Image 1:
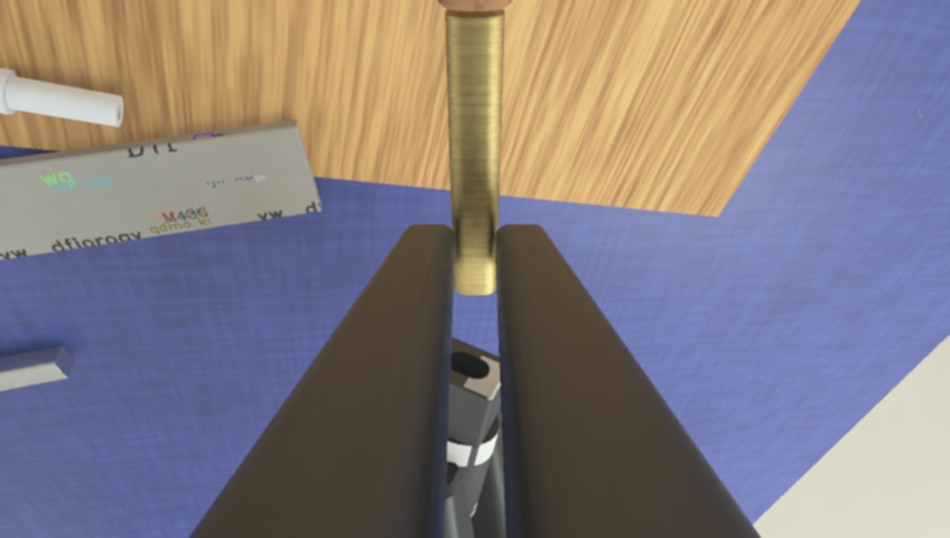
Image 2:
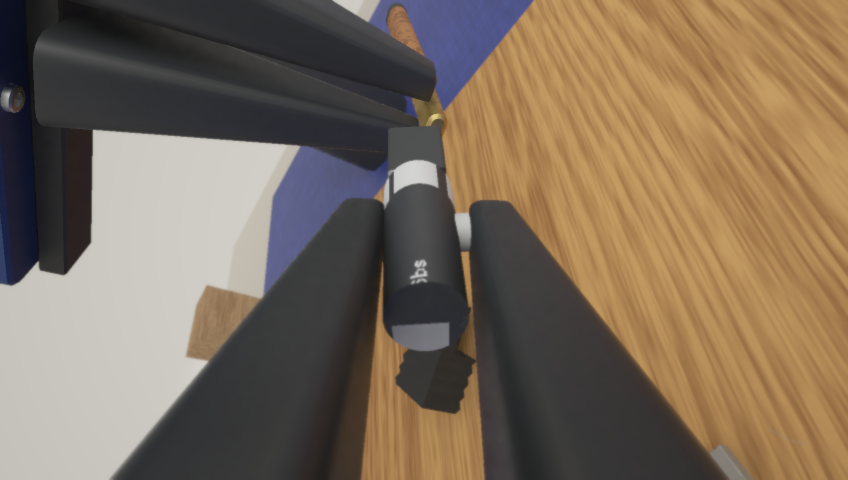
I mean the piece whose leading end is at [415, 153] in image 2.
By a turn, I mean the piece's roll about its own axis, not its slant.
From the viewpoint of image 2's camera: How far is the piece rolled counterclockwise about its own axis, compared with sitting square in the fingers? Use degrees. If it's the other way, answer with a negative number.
2.3
